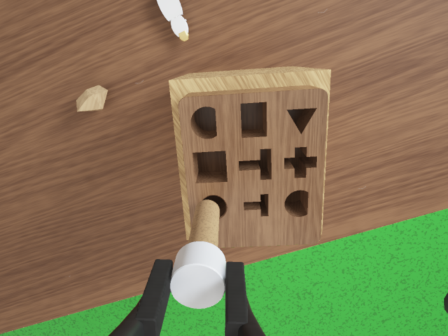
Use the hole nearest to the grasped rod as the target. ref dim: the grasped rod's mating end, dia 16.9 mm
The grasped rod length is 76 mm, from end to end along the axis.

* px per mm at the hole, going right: 1.4
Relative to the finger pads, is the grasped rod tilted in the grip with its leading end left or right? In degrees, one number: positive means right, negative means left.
0
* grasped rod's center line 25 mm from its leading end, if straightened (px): [204, 228]
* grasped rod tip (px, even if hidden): [207, 209]
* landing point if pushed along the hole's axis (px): [207, 207]
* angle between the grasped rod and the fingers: 1°
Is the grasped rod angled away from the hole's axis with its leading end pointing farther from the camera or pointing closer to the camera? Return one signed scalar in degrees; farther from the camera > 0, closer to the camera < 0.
-1
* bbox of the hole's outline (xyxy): [200, 195, 226, 219]
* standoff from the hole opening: 2.5 mm
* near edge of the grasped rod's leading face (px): [208, 201]
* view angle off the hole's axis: 27°
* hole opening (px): [213, 207]
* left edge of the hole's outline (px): [200, 206]
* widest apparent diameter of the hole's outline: 26 px
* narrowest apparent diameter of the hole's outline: 23 px
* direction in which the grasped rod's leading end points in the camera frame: [0.03, -0.35, 0.94]
